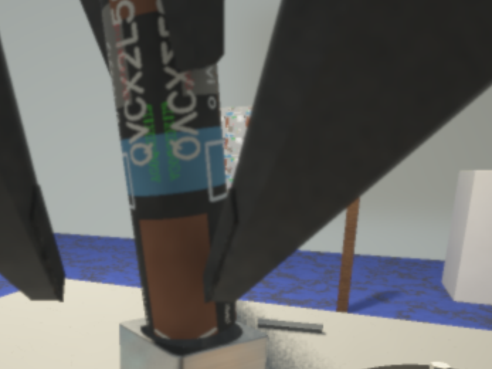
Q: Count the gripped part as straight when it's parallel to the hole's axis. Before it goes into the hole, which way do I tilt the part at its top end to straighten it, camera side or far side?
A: Far side
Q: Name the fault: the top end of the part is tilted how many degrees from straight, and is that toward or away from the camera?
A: 4.6 degrees toward the camera
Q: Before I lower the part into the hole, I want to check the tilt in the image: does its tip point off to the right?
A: Yes
